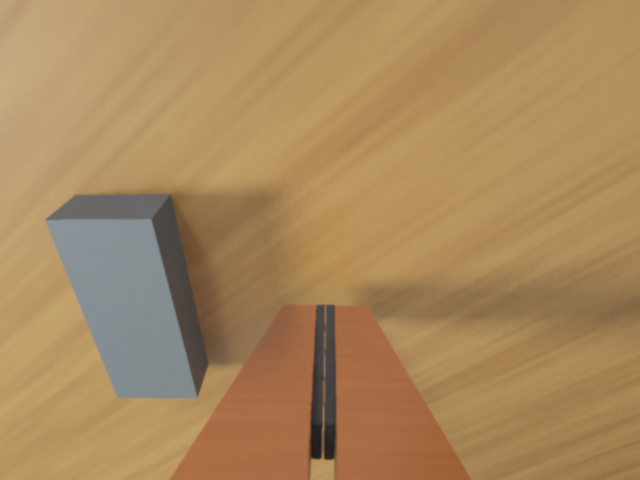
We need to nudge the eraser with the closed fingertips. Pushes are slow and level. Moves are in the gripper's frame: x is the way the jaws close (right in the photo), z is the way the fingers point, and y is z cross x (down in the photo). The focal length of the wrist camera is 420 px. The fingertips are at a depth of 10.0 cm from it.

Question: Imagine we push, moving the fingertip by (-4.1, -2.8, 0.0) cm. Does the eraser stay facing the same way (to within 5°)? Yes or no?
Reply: No
